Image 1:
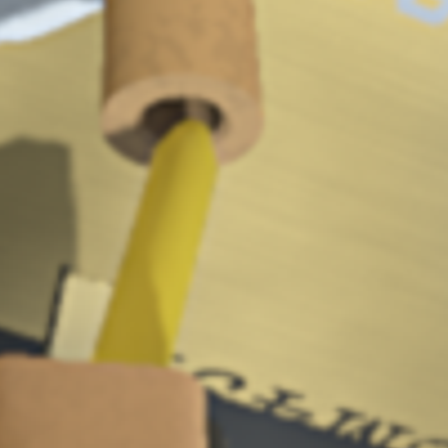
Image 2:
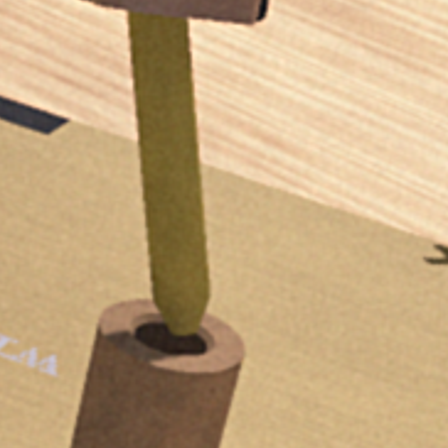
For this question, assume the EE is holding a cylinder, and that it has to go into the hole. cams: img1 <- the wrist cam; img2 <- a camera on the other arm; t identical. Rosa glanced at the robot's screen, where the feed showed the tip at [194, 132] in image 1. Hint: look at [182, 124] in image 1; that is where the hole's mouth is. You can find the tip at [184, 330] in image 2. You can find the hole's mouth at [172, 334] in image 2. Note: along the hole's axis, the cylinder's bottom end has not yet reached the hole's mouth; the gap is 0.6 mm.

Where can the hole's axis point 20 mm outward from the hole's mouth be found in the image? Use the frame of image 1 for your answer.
[189, 383]
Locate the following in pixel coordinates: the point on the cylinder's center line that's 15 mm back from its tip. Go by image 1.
[152, 285]
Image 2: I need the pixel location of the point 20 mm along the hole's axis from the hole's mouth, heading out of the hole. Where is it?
[218, 146]
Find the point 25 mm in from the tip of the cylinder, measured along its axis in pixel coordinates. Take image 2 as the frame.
[162, 76]
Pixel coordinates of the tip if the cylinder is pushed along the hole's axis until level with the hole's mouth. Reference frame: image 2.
[183, 336]
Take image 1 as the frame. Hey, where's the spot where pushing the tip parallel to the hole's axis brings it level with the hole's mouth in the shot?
[194, 125]
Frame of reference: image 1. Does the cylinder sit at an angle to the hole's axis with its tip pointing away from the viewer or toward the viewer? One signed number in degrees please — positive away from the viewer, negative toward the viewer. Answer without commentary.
13.2
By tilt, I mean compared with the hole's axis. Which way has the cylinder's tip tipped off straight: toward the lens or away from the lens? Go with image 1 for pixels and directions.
Away from the lens, by 13.2°.
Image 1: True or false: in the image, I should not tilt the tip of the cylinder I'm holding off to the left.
False
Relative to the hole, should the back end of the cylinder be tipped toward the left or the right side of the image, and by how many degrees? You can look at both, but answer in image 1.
Toward the right side, 14.4 degrees
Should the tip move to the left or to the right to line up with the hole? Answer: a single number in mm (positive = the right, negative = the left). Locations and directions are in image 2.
-1.1
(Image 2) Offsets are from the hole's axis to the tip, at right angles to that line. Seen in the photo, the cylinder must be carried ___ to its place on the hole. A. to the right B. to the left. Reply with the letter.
B
